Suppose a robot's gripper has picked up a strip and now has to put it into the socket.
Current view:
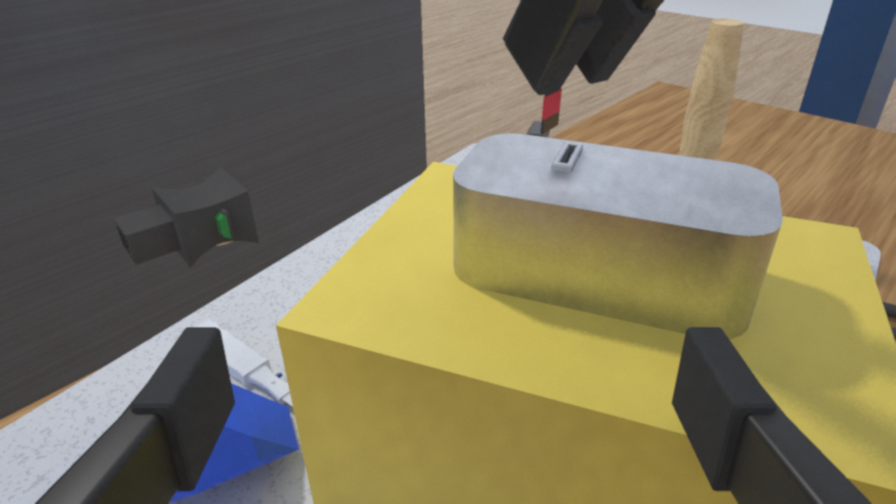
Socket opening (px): (567, 153)
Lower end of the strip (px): (549, 129)
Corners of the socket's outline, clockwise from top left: (568, 144), (576, 145), (566, 163), (559, 161)
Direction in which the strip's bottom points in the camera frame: [-0.03, 0.90, 0.44]

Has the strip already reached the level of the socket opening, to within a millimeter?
No
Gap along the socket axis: 6.2 mm
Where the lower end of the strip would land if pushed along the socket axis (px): (547, 150)
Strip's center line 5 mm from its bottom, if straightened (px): (550, 111)

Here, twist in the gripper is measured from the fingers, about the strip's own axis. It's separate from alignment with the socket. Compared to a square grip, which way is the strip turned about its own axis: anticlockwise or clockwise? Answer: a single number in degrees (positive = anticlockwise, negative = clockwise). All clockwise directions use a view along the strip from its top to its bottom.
29

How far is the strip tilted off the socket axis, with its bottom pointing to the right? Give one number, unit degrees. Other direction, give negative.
-1

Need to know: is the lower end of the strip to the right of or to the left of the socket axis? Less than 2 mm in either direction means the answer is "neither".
Left

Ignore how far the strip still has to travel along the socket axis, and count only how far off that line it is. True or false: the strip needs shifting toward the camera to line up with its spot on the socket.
True

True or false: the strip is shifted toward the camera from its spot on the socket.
False

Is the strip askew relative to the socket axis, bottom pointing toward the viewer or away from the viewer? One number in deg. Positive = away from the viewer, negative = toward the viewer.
-7

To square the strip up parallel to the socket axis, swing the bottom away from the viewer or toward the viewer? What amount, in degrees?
7° away
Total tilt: 7°
